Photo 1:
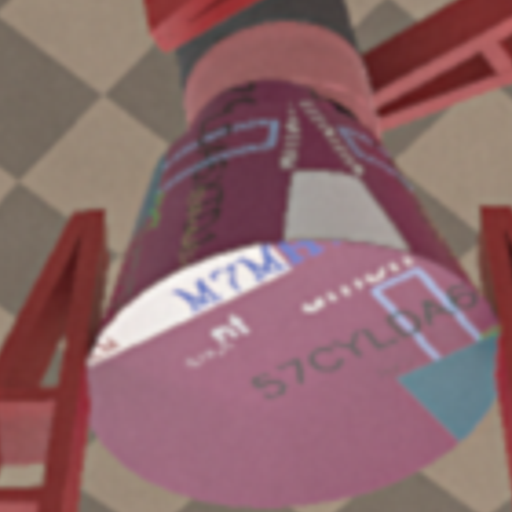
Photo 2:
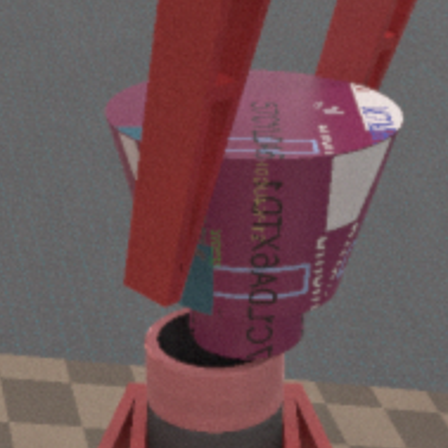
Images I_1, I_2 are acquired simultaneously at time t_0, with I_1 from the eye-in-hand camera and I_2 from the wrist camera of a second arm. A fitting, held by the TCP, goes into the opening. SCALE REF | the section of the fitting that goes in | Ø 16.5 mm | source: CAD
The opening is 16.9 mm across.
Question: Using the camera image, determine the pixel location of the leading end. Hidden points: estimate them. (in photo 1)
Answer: x=264, y=133
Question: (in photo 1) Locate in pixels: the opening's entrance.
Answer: x=288, y=152
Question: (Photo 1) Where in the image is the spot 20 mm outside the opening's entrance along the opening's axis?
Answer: x=319, y=291
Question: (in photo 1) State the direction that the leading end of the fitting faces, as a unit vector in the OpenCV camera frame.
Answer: [-0.11, -0.68, 0.72]
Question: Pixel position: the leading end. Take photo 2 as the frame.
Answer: x=246, y=333
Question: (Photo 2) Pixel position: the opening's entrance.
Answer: x=215, y=337
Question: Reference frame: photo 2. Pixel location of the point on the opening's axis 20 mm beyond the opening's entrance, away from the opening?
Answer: x=215, y=211
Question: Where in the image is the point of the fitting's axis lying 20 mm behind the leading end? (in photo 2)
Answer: x=250, y=203
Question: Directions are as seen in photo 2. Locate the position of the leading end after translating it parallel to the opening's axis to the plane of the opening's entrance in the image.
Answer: x=246, y=336
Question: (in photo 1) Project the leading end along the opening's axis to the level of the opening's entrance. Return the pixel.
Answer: x=263, y=129
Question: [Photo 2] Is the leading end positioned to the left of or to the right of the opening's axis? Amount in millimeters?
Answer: 5 mm right
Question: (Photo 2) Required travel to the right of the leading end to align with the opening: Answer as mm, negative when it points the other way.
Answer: -5
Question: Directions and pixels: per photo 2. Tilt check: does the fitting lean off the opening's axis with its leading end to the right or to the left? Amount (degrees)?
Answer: 1 degree left
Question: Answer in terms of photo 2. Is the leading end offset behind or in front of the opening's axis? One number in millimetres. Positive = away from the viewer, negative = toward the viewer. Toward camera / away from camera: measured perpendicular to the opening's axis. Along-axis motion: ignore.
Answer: 0
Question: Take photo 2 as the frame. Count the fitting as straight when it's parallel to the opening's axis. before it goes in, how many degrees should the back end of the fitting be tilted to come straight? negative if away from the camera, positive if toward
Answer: +3°
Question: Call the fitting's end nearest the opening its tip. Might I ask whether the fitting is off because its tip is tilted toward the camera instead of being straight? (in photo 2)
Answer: Yes
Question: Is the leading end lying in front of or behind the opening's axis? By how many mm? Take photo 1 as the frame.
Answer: 4 mm in front
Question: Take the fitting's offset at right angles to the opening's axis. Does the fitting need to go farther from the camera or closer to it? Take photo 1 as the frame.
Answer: Farther from the camera, by 4 mm.
